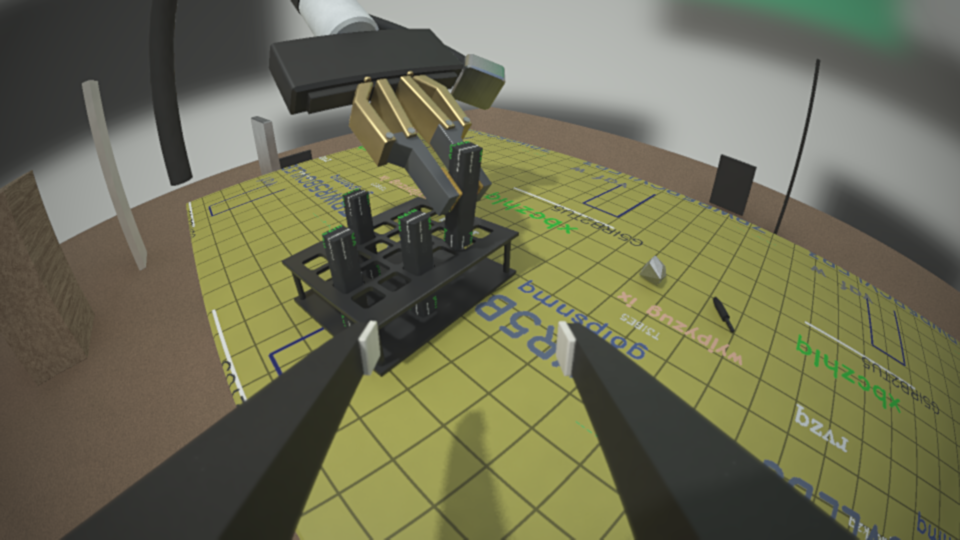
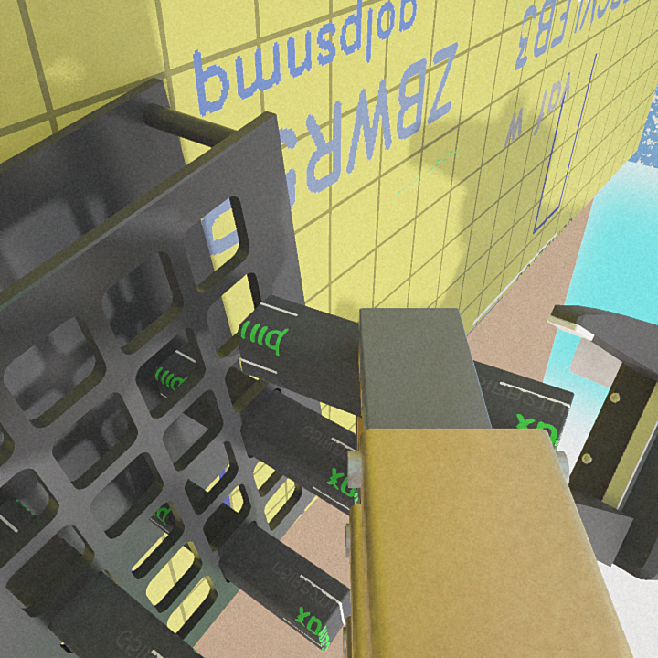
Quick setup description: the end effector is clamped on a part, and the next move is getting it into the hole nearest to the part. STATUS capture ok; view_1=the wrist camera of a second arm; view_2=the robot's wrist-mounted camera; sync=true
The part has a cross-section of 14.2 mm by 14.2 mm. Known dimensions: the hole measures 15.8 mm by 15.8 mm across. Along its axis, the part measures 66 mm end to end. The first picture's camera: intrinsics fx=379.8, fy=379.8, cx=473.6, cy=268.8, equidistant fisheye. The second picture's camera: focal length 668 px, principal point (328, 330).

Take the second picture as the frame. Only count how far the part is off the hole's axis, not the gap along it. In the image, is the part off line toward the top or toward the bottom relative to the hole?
Toward the bottom

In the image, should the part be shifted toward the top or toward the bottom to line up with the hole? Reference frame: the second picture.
Toward the top

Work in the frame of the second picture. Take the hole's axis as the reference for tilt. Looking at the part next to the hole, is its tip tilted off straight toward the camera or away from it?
Its tip is tilted off toward the camera.

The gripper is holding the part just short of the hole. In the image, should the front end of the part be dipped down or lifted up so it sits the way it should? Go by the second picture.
up

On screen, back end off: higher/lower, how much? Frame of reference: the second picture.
Higher, 6.5°

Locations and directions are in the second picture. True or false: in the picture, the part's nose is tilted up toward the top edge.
False

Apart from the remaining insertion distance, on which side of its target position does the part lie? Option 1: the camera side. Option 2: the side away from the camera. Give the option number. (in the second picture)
2

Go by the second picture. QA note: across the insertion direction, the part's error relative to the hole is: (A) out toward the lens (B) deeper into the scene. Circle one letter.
B

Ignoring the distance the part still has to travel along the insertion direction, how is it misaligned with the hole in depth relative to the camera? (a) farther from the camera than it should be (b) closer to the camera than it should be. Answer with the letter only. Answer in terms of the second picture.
a

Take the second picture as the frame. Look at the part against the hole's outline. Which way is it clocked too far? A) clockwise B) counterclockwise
A

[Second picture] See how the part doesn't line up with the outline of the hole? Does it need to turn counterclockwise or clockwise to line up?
counterclockwise

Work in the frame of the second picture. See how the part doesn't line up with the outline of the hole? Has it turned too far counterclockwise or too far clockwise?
clockwise
